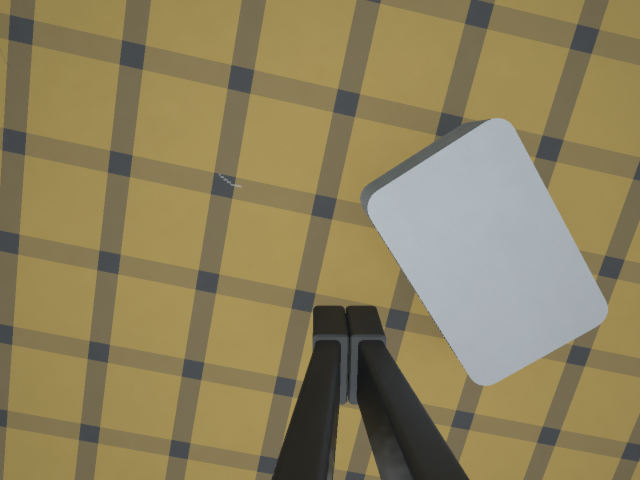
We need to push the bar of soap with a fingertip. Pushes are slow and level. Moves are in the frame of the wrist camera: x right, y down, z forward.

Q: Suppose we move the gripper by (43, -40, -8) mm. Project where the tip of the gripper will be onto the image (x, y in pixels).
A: (476, 221)

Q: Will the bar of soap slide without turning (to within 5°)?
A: No.
